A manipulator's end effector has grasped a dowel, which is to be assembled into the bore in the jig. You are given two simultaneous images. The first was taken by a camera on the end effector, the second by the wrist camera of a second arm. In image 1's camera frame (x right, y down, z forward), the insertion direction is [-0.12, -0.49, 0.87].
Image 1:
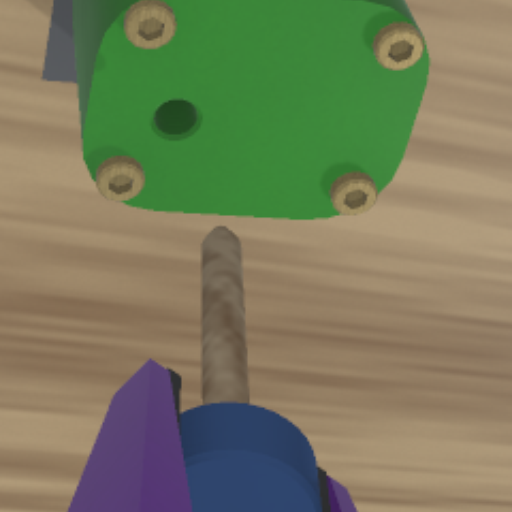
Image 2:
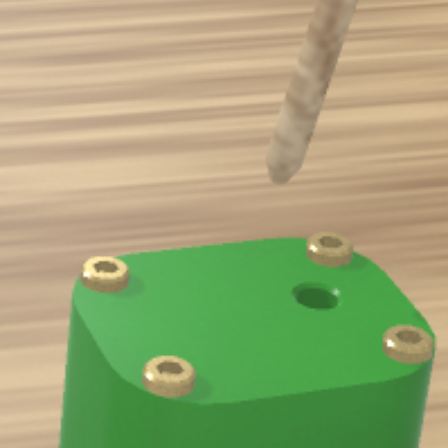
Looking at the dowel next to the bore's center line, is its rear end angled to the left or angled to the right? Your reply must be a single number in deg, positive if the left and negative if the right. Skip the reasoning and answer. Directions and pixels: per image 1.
6
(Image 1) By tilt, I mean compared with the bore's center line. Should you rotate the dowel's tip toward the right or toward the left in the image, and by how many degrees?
Toward the left, 6°
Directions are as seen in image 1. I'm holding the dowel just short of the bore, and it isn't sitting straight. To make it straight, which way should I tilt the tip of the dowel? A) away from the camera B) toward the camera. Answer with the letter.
B
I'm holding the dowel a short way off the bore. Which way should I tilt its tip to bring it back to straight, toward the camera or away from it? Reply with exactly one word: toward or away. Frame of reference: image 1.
toward
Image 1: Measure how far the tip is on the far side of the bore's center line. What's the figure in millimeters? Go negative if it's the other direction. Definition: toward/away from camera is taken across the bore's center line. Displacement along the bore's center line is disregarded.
7.1
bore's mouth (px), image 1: x=176, y=119
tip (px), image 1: x=221, y=233
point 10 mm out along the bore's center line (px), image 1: x=185, y=170
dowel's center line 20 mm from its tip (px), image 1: x=224, y=346
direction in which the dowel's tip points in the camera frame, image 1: [0.00, -0.39, 0.92]
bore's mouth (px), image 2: x=317, y=295
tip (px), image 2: x=277, y=179
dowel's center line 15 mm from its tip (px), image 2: x=311, y=76
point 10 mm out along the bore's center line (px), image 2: x=327, y=226
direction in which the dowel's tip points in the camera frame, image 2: [-0.27, 0.87, 0.42]
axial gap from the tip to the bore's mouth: 13.9 mm
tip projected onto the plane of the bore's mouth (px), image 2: x=264, y=276
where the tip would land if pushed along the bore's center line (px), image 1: x=205, y=159
